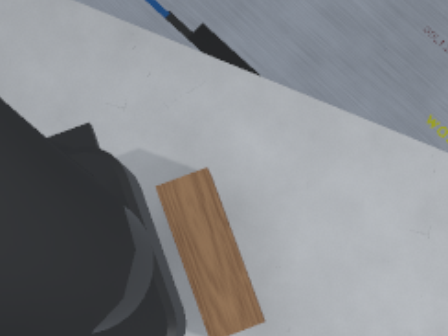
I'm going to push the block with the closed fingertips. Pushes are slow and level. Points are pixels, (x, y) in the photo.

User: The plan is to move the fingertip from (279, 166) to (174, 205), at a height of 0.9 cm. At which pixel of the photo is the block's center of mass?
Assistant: (211, 254)

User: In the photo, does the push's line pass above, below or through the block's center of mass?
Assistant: Above it

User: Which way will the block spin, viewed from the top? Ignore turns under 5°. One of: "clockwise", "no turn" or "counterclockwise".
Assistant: counterclockwise
